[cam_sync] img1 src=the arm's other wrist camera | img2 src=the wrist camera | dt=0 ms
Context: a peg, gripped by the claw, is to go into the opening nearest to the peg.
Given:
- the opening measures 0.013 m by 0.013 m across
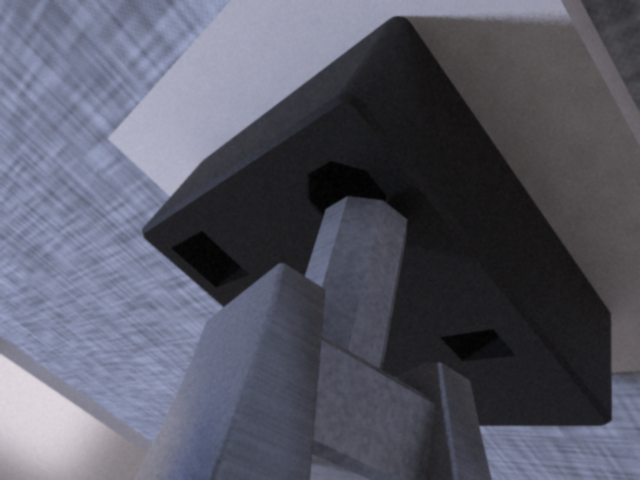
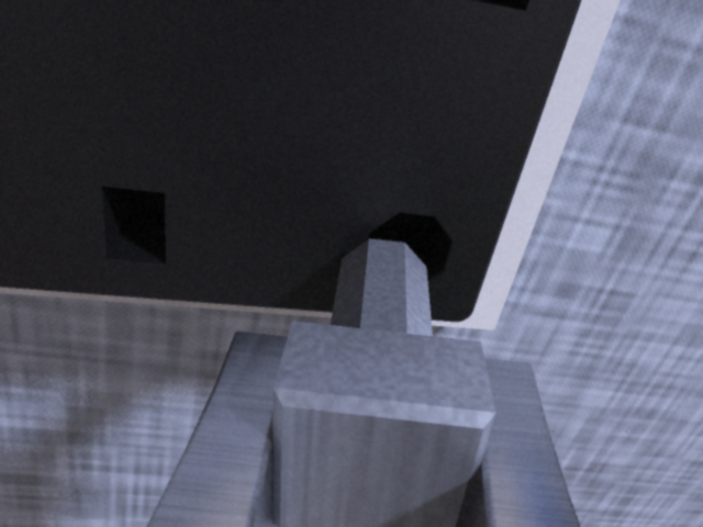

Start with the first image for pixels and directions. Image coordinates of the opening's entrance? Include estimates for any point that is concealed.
[345, 198]

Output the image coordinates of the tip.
[366, 224]

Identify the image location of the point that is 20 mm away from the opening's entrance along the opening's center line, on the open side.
[295, 293]

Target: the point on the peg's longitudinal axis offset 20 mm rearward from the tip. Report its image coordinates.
[337, 342]

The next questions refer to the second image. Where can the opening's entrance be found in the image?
[407, 253]

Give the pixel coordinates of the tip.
[382, 277]

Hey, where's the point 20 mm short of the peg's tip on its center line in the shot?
[378, 366]

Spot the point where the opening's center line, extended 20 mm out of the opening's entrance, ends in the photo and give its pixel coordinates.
[438, 335]

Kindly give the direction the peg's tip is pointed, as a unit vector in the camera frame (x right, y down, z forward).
[0.07, -0.50, 0.86]

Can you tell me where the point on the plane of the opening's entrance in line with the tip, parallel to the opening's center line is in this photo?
[379, 265]

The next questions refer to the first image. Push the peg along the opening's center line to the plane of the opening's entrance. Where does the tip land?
[372, 210]

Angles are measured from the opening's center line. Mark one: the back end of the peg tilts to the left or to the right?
right

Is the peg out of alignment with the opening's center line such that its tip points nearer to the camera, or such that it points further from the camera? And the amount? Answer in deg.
5 degrees nearer

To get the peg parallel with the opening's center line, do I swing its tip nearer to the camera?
no

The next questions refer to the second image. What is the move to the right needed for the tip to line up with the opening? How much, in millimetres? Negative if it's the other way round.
4.8

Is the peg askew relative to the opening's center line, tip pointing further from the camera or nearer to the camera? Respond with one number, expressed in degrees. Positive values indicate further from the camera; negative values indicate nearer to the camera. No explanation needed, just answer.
4

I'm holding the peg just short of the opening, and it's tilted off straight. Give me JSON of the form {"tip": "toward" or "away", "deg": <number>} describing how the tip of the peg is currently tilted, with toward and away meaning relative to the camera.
{"tip": "away", "deg": 4}
